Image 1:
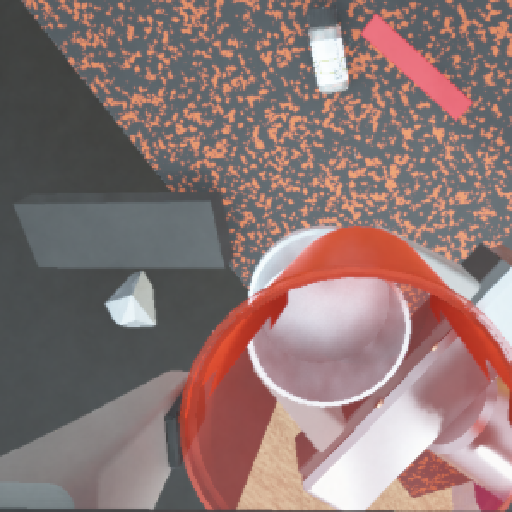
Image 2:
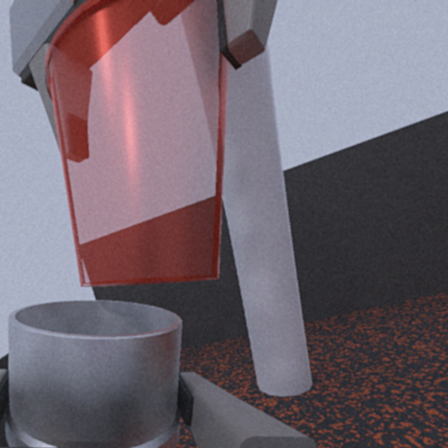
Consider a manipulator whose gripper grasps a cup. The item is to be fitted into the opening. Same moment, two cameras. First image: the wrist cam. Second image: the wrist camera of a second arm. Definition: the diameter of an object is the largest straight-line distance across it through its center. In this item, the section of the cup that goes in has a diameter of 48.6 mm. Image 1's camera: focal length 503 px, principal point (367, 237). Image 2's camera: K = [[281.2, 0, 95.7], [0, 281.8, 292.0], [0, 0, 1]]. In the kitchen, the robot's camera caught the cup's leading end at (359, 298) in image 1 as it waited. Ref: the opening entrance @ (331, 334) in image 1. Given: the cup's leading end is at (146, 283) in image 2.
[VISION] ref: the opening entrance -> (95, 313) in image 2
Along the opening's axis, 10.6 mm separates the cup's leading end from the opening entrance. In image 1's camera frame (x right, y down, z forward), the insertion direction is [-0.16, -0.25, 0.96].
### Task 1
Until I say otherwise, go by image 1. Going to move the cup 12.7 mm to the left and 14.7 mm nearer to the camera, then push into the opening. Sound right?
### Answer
No. That move goes the wrong way. Swing the cup's back end 7.8 deg to the right and 3.7 deg further from the camera, pivoting on its leading end. Shift the cup 12.7 mm to the left and 14.7 mm further from the camera. Then slide it straight in.
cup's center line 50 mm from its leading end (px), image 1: (358, 371)
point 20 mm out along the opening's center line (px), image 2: (96, 256)
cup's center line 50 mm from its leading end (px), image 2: (139, 146)
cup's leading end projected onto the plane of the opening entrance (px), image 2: (145, 311)
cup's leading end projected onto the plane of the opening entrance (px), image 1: (355, 287)
